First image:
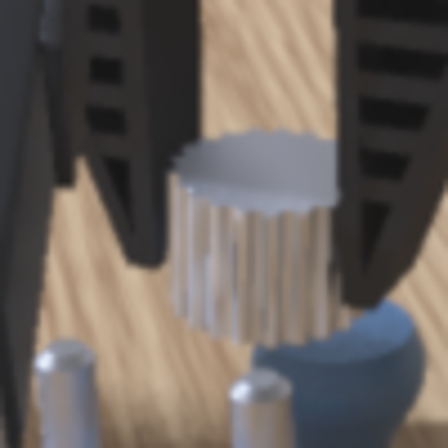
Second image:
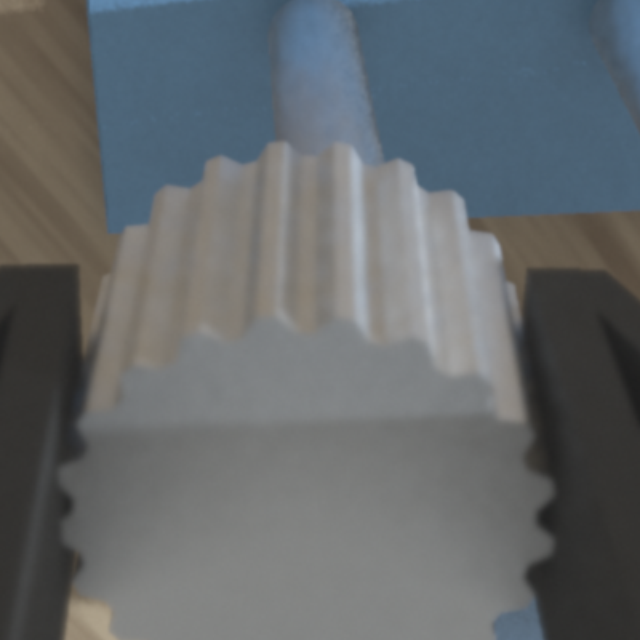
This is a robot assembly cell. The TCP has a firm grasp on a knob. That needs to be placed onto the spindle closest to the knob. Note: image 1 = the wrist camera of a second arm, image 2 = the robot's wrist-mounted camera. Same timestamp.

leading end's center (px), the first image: (268, 297)
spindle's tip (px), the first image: (259, 378)
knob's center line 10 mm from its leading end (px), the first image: (269, 226)
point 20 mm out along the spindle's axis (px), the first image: (253, 239)
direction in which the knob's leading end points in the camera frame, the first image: [-0.02, 0.94, 0.35]
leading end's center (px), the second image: (306, 326)
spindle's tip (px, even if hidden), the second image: (342, 251)
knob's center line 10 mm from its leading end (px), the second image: (304, 428)
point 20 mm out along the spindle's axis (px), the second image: (366, 432)
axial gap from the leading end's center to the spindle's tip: 14 mm
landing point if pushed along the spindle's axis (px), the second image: (296, 213)
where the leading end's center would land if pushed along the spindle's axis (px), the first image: (272, 393)
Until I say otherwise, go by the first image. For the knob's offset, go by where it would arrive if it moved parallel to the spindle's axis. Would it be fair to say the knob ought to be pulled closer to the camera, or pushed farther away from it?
pushed
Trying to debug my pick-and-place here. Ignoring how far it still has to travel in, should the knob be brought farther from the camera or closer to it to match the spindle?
Farther
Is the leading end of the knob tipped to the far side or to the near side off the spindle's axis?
far side
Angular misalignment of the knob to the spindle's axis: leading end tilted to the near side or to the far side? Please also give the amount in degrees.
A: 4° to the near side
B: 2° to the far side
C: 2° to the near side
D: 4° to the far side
B
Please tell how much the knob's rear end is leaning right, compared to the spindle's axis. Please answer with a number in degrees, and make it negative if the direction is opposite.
3
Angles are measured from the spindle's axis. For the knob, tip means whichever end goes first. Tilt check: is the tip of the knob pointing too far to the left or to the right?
left
